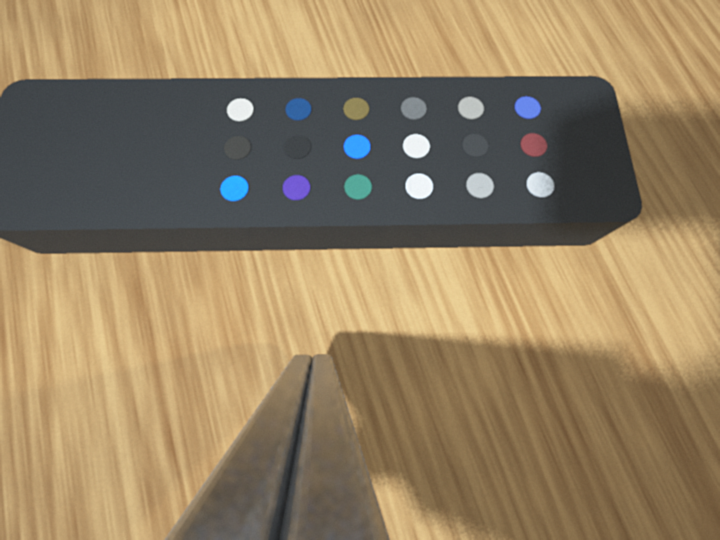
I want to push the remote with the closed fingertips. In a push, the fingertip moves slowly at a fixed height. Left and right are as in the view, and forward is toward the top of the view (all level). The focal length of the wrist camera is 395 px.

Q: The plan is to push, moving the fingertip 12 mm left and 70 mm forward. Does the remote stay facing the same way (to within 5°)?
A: No.

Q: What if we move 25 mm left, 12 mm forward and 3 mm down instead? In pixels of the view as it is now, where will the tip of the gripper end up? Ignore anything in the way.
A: (221, 318)

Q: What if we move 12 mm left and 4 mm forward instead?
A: (267, 347)
